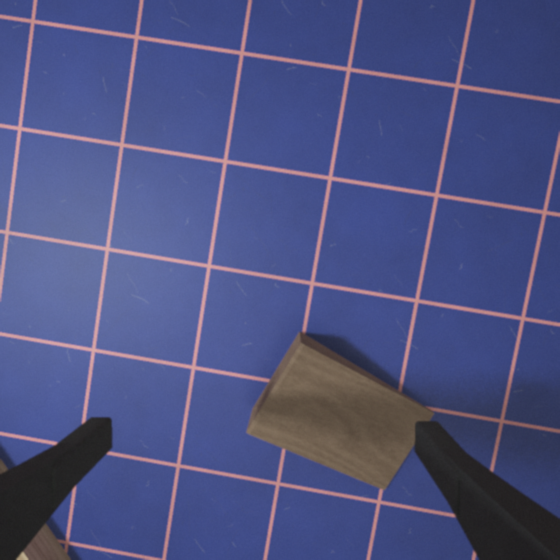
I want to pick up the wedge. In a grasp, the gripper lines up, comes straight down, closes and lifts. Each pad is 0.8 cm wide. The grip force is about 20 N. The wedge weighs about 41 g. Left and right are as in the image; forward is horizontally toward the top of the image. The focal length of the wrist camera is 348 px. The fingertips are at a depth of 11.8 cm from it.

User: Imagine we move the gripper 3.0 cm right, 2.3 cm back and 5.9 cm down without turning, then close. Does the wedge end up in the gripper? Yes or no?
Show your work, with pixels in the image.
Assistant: Open fingertips: (230, 420) and (431, 423)
Their height above the table: 1.8 cm
Way in: clear.
The fingers overlap it by 1.0 cm from their tips.
They meet a corner or a slope.
That's too steep for friction to hold.
Answer: No

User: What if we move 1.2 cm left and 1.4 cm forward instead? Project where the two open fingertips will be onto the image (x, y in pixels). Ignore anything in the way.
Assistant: (77, 392) and (378, 395)

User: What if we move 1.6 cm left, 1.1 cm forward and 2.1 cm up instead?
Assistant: (18, 431) and (385, 436)
